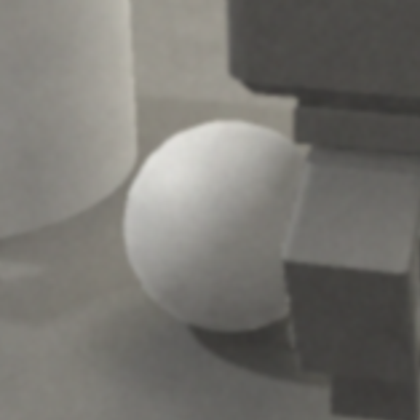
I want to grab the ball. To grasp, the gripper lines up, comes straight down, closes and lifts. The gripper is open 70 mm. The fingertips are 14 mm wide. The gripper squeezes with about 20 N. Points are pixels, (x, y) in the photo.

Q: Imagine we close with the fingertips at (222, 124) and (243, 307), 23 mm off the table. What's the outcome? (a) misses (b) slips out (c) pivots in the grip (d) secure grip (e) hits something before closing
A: d
